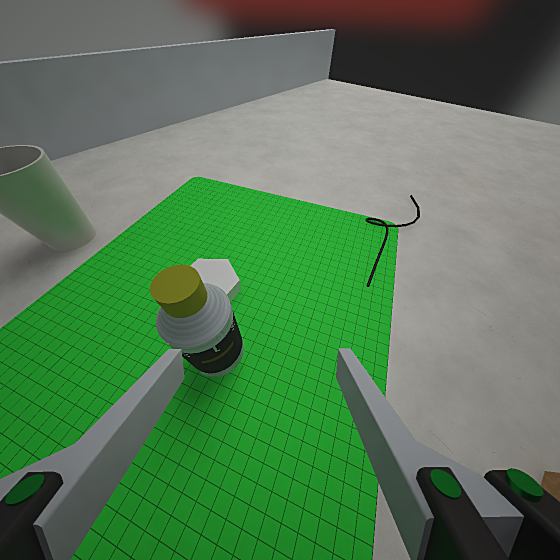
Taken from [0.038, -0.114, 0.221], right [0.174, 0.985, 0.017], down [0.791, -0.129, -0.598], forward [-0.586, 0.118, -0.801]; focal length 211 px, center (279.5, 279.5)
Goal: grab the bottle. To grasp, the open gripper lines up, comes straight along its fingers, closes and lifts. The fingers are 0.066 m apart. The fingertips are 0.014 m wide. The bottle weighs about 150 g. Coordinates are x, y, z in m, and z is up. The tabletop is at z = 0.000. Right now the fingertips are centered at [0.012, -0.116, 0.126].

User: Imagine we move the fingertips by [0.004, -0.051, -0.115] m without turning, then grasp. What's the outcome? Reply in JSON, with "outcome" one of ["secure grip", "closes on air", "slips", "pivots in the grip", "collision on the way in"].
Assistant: {"outcome": "closes on air"}
